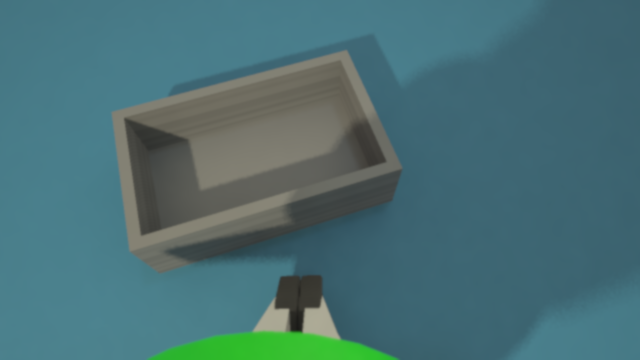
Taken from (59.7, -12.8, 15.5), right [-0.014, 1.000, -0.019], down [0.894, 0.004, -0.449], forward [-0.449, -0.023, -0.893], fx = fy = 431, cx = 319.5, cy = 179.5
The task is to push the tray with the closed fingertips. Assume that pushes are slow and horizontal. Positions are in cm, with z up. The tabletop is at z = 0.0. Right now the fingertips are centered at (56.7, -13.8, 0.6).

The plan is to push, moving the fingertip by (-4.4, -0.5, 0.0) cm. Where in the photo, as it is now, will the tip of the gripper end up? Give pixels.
(292, 183)

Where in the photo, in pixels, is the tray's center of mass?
(257, 162)

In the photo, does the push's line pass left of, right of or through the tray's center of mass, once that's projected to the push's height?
Right of it

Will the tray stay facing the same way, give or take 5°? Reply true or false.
false
